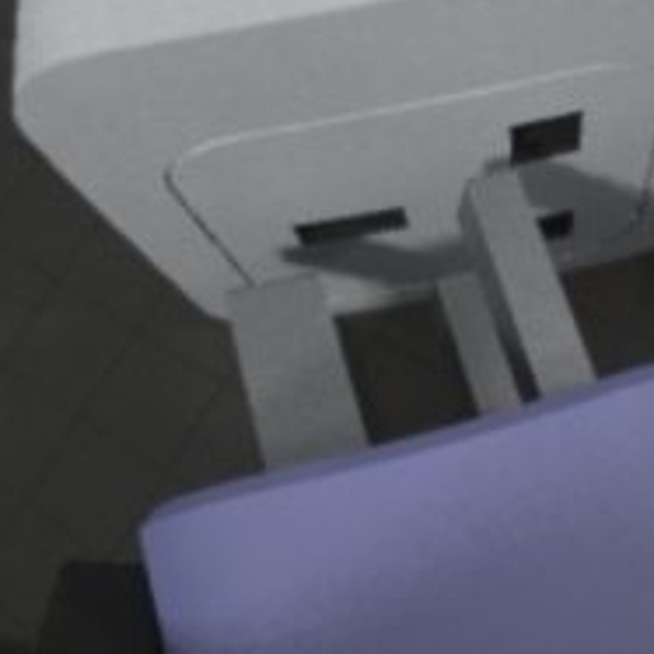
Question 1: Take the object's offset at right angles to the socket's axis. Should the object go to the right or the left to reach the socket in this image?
The right
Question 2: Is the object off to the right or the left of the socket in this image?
The left
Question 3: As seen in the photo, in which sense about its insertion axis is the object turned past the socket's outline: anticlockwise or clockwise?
clockwise
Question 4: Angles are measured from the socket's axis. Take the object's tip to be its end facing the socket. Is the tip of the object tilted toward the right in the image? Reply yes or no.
no
